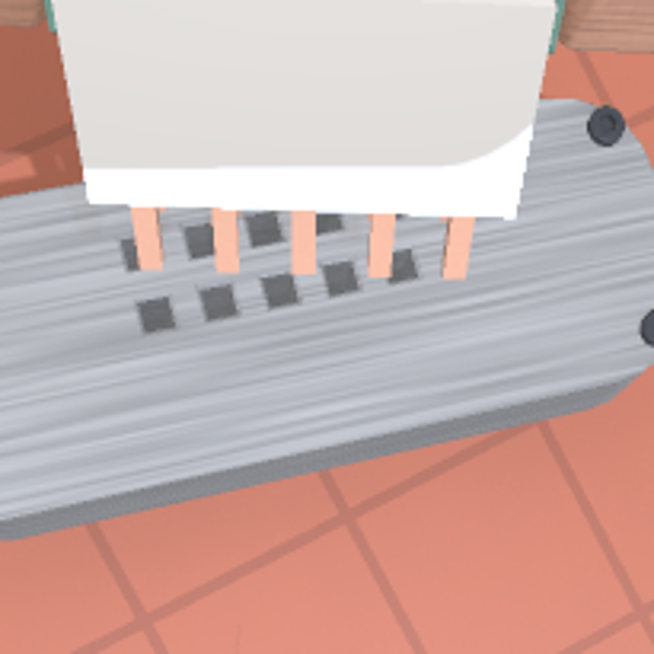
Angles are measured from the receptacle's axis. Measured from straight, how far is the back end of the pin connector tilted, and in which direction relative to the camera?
19°, away from the camera
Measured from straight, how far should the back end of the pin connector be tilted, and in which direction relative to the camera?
19°, toward the camera
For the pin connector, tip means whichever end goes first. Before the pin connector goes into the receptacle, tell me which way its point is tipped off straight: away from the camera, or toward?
Toward
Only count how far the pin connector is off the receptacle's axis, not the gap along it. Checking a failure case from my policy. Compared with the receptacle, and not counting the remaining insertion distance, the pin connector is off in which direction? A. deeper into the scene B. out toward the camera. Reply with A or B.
B
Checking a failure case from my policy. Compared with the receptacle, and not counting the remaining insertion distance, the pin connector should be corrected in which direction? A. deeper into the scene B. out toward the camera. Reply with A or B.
A
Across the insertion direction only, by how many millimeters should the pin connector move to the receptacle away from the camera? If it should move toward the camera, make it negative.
+8 mm
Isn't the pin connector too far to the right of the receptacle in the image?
Yes
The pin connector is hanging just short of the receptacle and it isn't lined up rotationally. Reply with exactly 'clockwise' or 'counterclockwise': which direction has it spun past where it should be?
clockwise
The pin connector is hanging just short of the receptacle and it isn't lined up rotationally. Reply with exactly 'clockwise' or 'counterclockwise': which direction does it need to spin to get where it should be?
counterclockwise
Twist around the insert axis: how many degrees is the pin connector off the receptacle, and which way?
17°, clockwise
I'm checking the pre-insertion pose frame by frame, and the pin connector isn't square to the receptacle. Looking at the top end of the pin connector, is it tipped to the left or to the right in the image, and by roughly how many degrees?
To the left, about 10°
